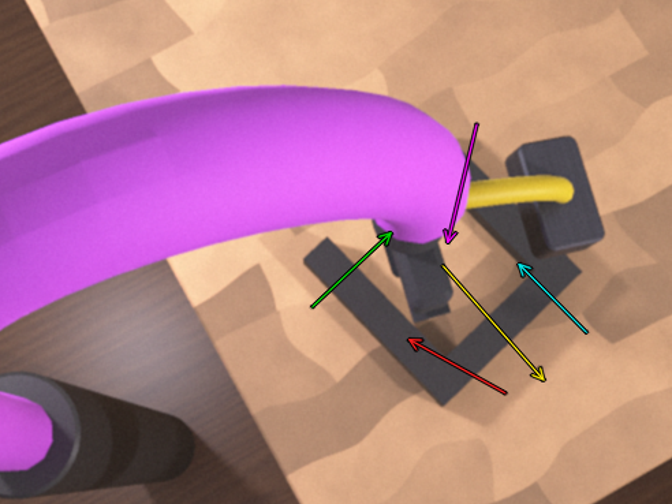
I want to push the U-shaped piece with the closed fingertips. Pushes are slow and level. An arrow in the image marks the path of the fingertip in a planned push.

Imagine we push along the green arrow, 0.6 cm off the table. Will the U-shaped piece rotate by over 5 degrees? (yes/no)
yes
